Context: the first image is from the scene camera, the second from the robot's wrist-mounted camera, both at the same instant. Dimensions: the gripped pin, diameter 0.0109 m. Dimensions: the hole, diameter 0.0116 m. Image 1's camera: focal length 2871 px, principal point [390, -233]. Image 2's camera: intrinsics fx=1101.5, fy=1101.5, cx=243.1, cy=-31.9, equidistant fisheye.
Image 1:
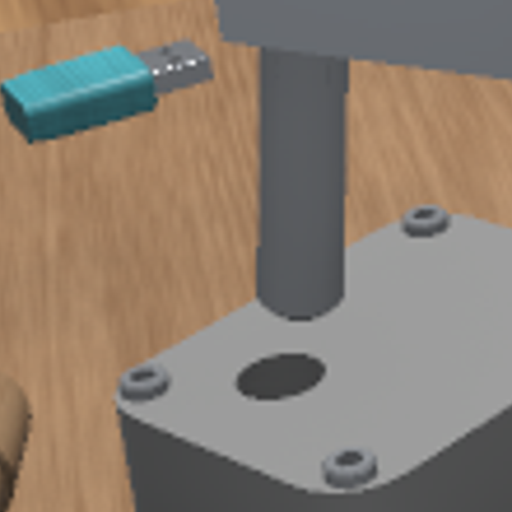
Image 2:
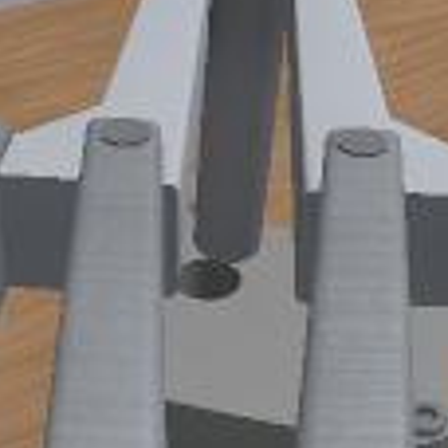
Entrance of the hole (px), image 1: [280, 376]
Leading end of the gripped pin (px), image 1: [299, 304]
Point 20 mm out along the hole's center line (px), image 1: [256, 233]
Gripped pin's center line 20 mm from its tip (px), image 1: [302, 161]
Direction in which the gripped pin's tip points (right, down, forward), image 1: [-0.03, 0.94, 0.33]
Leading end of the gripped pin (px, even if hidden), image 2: [226, 245]
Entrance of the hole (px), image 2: [206, 278]
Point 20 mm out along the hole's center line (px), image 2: [209, 178]
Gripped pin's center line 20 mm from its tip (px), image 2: [235, 151]
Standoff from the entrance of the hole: 8.9 mm
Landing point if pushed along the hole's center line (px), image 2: [224, 288]
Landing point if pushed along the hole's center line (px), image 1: [310, 367]
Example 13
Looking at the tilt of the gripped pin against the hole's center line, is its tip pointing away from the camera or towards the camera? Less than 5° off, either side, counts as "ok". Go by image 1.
ok
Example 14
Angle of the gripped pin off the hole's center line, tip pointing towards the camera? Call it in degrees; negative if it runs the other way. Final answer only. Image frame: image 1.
-3.8
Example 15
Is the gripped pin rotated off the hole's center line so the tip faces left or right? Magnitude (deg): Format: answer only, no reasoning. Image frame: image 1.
8.8° left
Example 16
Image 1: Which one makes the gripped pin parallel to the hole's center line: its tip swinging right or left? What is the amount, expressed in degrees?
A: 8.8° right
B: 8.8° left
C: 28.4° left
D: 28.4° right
A
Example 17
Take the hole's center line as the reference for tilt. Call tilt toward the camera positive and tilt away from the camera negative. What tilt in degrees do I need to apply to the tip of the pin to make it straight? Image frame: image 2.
+9.4°
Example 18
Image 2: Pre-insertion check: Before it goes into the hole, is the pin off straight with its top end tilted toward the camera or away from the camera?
Its top end is tilted 9.4° toward the camera.
